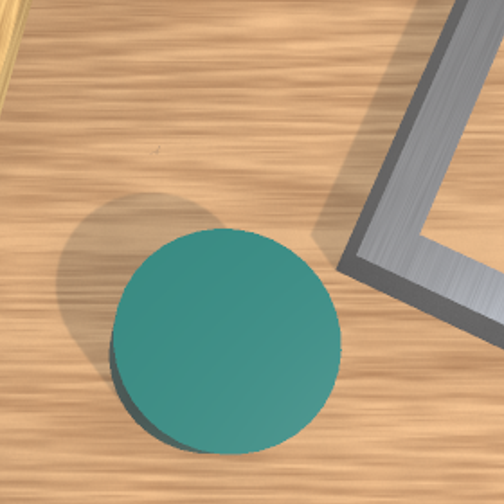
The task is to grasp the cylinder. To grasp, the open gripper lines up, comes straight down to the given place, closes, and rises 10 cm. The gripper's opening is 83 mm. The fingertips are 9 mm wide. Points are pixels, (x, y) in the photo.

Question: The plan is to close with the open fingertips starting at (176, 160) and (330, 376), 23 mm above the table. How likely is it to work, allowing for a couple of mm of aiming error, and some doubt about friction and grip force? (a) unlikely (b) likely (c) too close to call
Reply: a
